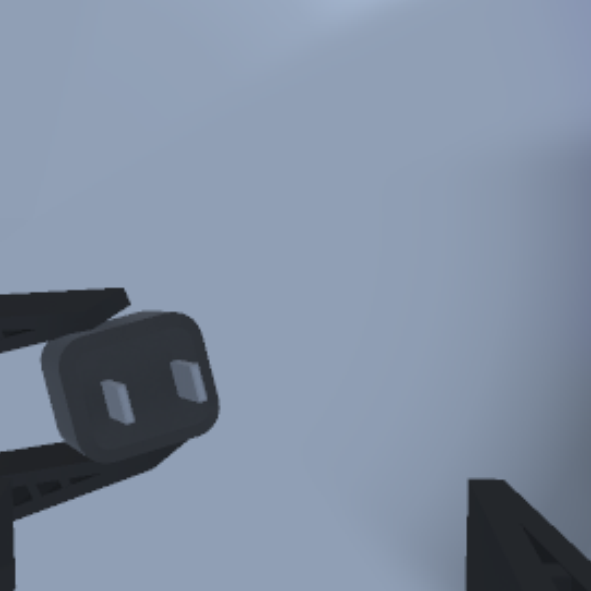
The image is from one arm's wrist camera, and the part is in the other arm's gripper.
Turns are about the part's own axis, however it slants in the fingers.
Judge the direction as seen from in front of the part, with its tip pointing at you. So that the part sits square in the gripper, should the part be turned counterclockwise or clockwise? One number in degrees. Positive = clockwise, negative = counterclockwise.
-9.7

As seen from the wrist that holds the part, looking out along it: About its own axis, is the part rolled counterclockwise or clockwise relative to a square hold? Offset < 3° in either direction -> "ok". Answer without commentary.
counterclockwise
